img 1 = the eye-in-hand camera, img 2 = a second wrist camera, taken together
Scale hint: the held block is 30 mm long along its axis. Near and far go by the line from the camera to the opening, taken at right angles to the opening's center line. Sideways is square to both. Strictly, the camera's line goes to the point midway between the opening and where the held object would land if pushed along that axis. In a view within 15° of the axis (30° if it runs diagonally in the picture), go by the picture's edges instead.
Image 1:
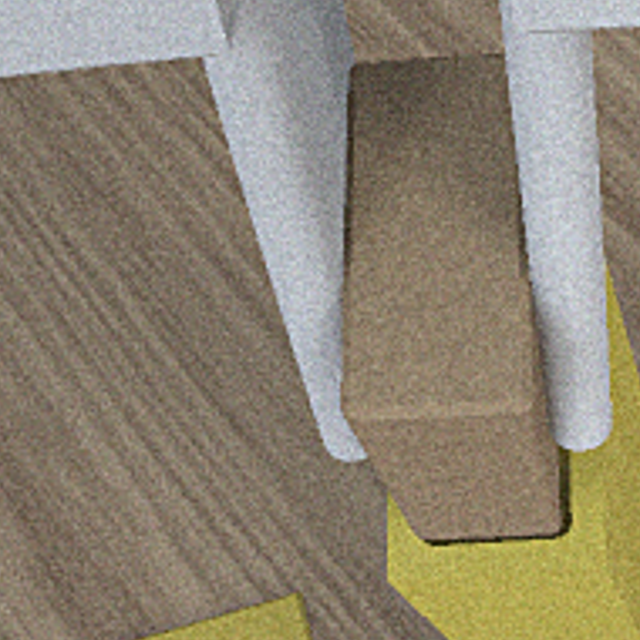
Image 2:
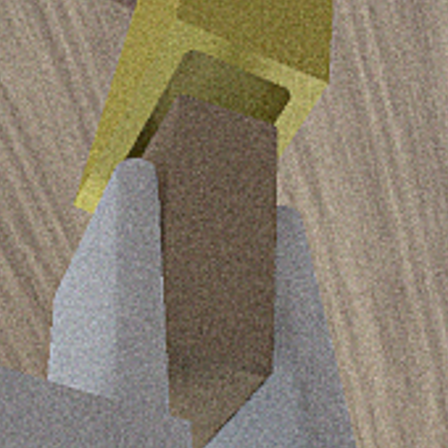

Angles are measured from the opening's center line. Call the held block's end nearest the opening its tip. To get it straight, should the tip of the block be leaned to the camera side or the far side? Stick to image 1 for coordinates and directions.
Lean it 5° to the camera side.

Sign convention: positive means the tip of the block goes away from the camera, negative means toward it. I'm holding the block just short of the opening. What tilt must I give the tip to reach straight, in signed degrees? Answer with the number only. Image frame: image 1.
-5

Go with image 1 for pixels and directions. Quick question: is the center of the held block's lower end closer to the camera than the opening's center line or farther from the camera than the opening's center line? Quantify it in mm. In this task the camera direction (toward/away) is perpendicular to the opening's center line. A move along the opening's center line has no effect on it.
1 mm closer

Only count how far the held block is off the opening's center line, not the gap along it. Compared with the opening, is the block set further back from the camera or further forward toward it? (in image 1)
Further forward

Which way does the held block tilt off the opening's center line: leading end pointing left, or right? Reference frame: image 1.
left

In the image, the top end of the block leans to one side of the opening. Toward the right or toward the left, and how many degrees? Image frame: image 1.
Toward the right, 4°
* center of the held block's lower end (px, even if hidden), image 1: (484, 390)
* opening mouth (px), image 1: (493, 394)
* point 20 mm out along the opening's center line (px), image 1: (436, 285)
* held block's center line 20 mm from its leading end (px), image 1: (454, 289)
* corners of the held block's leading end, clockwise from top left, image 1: (421, 261), (543, 254), (553, 528), (422, 534)
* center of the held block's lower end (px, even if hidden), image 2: (184, 178)
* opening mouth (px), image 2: (193, 149)
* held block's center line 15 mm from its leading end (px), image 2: (173, 291)
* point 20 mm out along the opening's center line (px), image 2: (164, 285)
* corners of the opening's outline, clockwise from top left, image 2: (188, 46), (295, 91), (197, 239), (101, 200)
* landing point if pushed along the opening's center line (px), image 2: (189, 156)
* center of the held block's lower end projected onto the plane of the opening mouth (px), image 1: (493, 407)
